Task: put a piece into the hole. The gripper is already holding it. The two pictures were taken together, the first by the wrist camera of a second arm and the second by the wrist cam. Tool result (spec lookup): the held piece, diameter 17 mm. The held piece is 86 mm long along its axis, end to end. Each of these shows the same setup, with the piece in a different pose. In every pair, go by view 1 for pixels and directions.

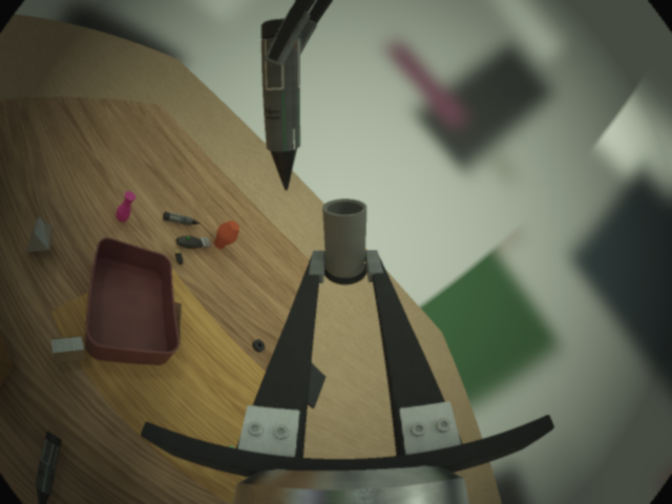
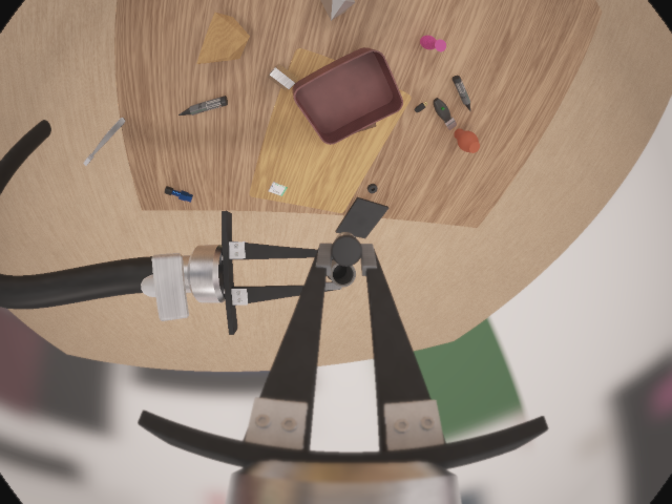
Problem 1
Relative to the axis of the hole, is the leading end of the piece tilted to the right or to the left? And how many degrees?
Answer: left, 2.9°
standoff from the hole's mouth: 10.3 mm

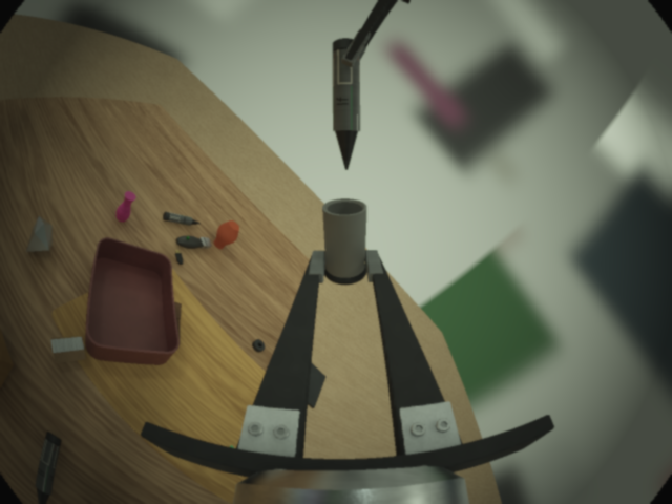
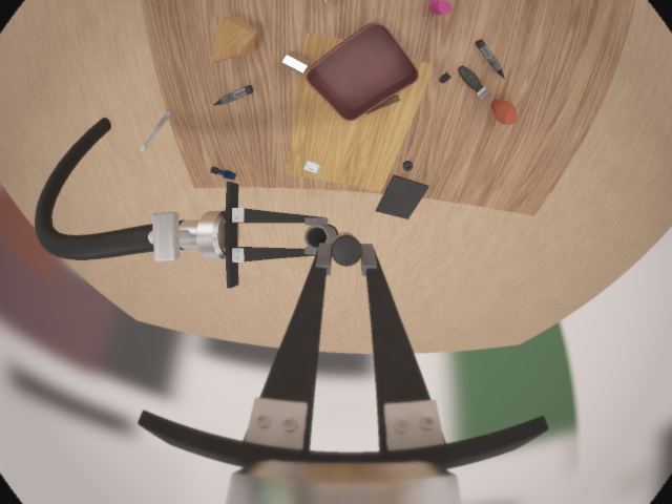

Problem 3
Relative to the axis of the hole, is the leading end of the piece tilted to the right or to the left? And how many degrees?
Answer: left, 0.7°
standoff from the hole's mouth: 12.6 mm

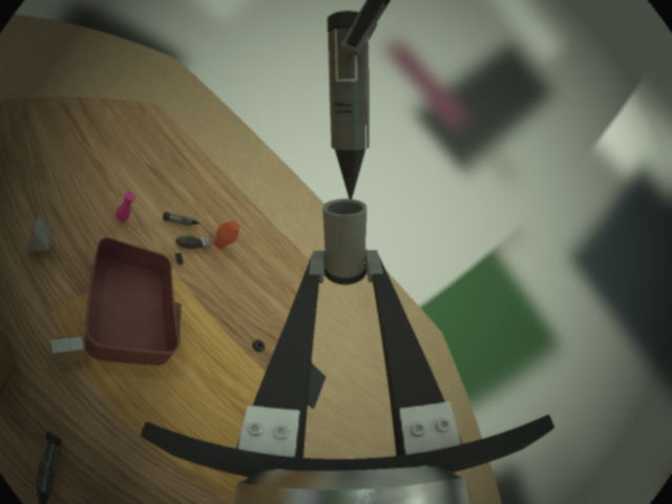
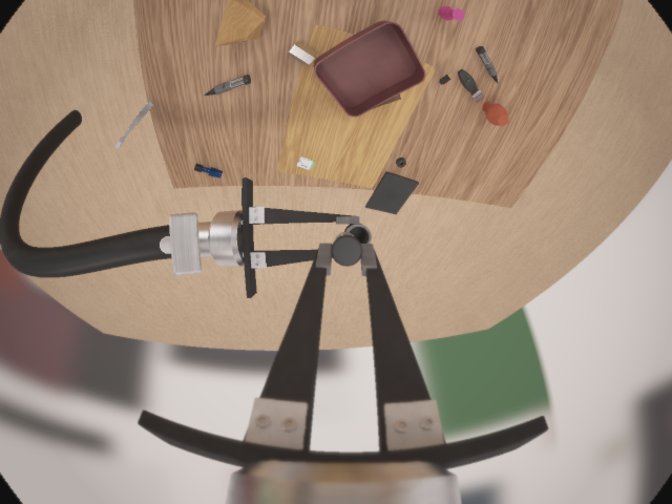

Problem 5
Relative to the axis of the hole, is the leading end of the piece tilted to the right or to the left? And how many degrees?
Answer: 0.0°
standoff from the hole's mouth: 9.4 mm

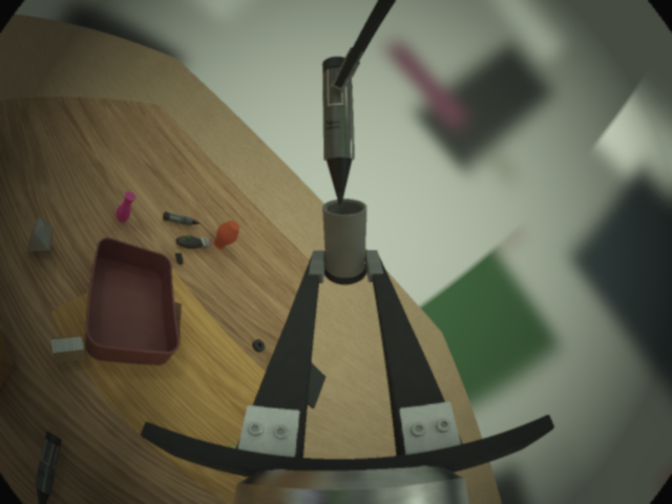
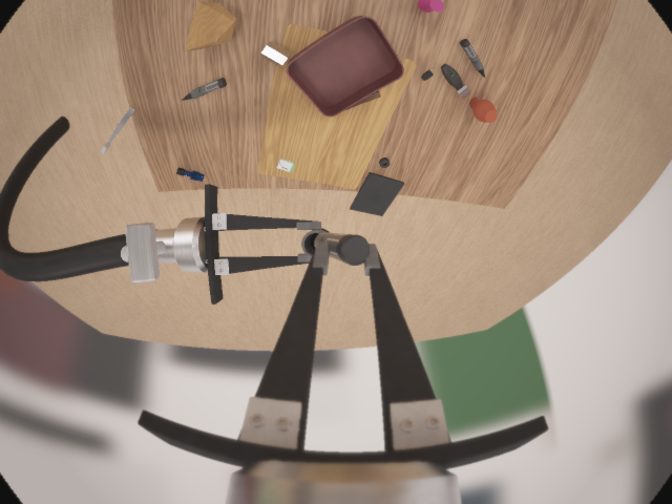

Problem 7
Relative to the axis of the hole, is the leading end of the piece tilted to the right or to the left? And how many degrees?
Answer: right, 0.3°
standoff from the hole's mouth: 0.4 mm

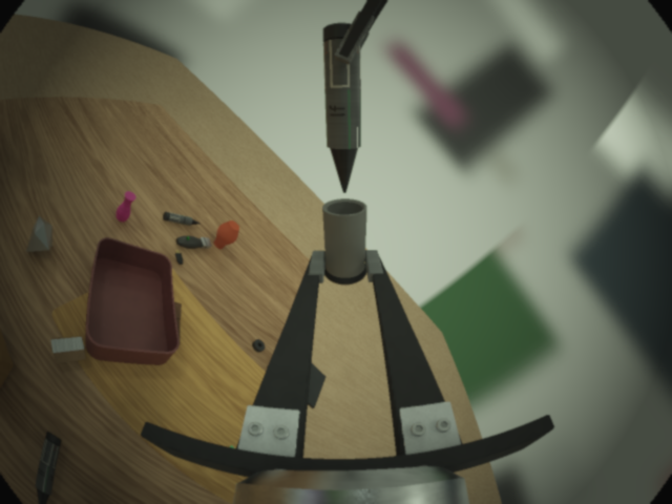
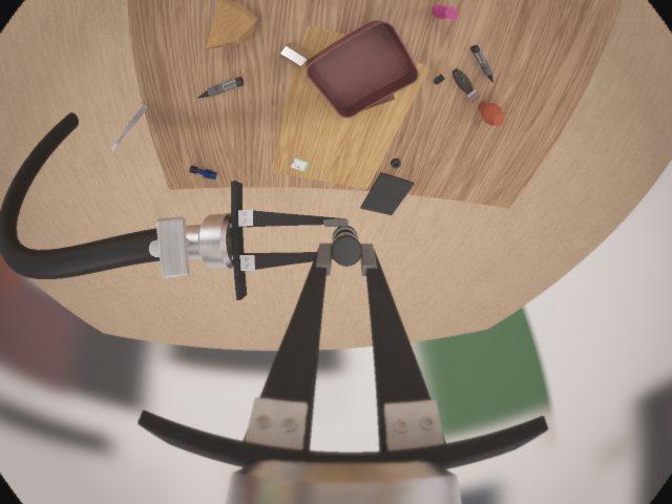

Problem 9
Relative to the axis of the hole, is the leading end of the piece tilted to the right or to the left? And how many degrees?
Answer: 0.0°
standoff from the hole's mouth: 7.9 mm
